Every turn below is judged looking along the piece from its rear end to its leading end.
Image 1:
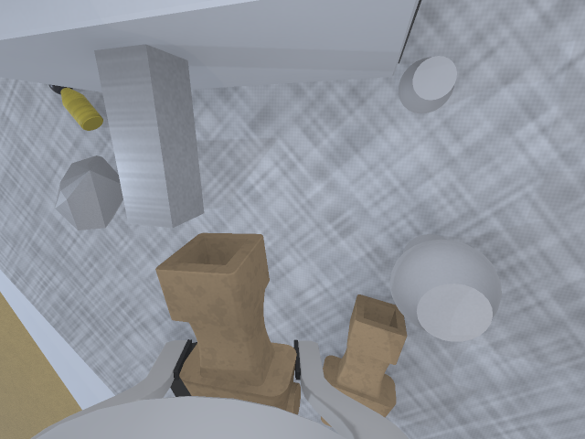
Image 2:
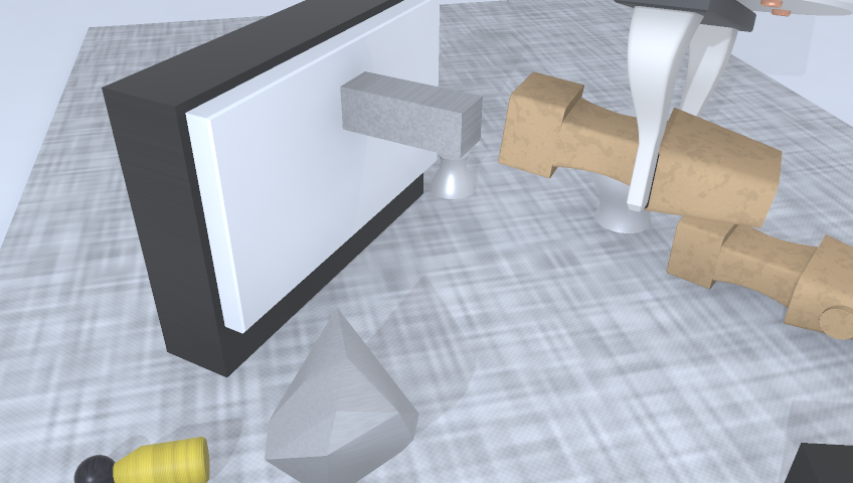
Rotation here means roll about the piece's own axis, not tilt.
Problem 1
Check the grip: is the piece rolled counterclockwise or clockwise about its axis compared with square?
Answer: Counterclockwise
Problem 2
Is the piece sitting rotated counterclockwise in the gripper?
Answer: Yes
